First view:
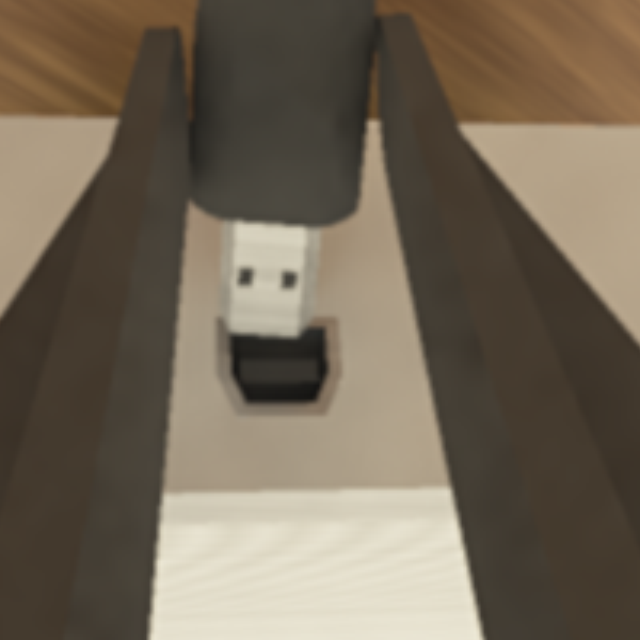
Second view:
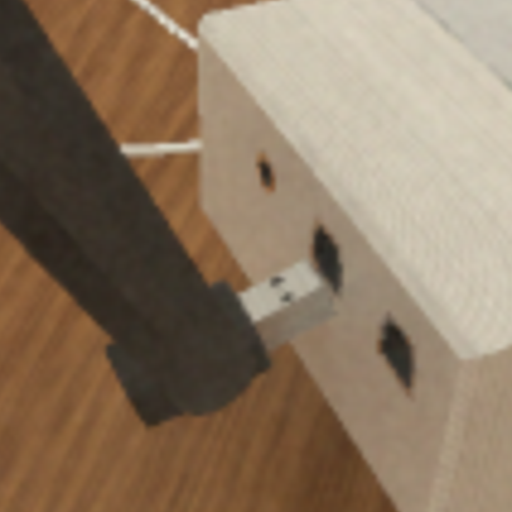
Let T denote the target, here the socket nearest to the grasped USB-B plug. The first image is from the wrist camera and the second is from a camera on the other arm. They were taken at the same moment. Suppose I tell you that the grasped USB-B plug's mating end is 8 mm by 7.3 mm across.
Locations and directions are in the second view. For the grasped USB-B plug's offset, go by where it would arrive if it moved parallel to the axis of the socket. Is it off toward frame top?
No
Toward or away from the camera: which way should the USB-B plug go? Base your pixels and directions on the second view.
Toward the camera
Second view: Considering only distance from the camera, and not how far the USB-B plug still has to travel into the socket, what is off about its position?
It is too far from the camera
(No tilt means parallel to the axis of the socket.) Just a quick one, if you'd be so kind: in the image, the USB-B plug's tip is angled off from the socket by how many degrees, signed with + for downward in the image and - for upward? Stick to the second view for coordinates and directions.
-12°
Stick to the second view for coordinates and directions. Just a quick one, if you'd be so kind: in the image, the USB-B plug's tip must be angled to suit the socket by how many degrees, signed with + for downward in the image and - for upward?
+12°
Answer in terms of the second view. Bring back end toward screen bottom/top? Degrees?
Toward screen top, 12°
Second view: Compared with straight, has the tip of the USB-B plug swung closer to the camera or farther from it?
closer
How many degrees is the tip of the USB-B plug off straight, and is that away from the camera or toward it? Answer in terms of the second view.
14°, toward the camera
